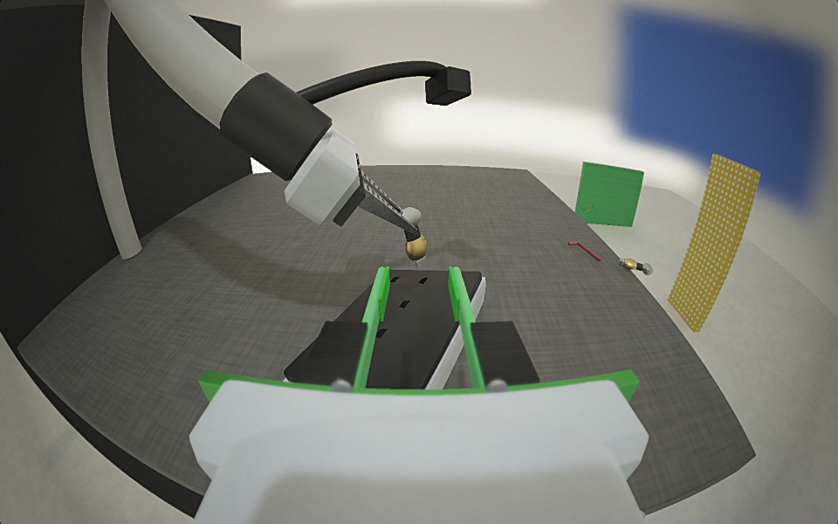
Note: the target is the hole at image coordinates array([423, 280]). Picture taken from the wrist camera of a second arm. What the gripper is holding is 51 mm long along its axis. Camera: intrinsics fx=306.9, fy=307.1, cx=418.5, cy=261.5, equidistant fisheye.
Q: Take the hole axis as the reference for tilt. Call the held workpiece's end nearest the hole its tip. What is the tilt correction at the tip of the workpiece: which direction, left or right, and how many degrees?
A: Left, 2°
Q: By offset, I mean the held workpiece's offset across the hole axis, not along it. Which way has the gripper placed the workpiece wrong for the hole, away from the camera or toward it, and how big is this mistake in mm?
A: Toward the camera, 16.7 mm.
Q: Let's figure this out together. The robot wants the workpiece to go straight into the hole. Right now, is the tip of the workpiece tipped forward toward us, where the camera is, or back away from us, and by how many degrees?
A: Back away from us, 4 degrees.
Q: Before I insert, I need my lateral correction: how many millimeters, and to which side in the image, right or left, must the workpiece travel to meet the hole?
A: 1.4 mm, left
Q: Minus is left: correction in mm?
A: -1.4 mm
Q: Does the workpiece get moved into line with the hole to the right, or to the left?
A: left
